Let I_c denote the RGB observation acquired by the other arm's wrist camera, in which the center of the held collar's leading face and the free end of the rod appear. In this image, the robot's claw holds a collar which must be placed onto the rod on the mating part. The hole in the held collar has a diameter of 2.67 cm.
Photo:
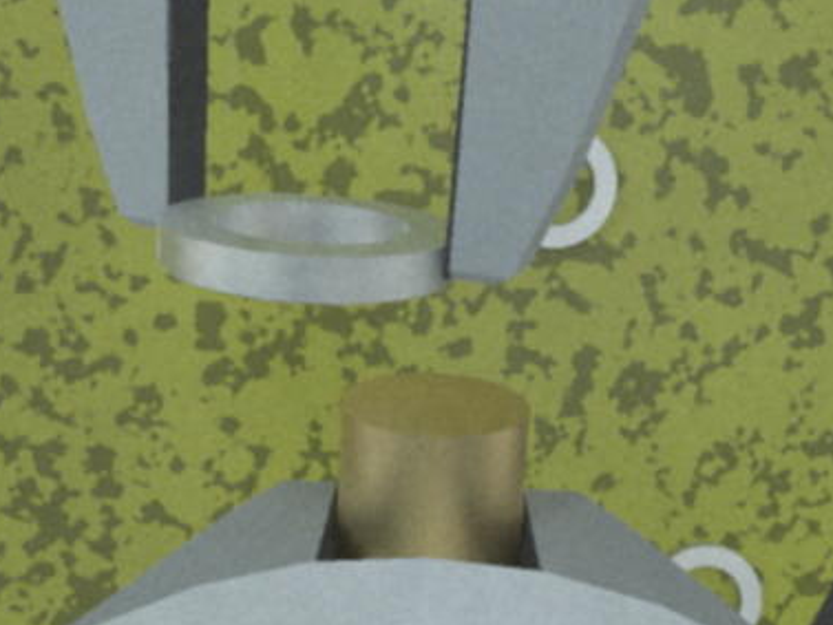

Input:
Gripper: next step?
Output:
Swing the collar's tail end 2.4° left, pivoting on its leading end. Shift the collar 17.6 mm right and 6.5 mm towards the camera. Then slide it straight on.

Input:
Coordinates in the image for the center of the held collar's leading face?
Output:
[308, 264]

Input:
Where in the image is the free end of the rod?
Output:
[434, 402]

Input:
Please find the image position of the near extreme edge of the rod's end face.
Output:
[439, 437]

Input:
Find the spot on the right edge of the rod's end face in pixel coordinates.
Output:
[529, 404]

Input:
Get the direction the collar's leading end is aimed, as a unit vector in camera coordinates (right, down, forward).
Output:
[-0.07, 0.94, 0.32]

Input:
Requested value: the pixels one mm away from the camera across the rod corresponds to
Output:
2.5

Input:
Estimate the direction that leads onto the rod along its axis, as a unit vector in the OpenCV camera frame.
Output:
[-0.03, 0.95, 0.31]

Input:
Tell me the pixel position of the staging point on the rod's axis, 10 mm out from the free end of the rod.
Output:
[437, 331]

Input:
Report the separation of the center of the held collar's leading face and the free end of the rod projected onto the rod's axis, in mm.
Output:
17.2

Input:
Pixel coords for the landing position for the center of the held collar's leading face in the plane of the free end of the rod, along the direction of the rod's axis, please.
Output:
[307, 383]

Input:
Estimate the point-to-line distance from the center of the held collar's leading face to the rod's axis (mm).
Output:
18.8
